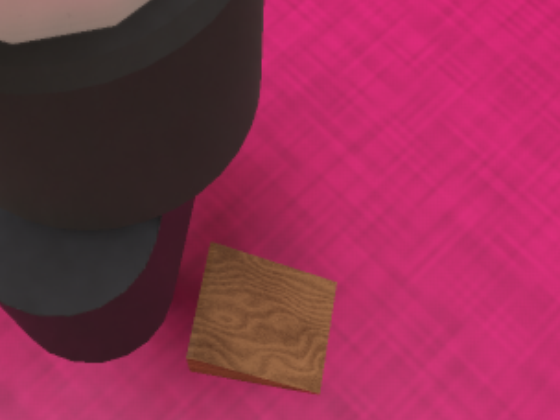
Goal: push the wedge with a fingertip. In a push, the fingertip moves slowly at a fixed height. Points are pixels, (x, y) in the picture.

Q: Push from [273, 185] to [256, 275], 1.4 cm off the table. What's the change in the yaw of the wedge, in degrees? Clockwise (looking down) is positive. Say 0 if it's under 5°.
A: 0
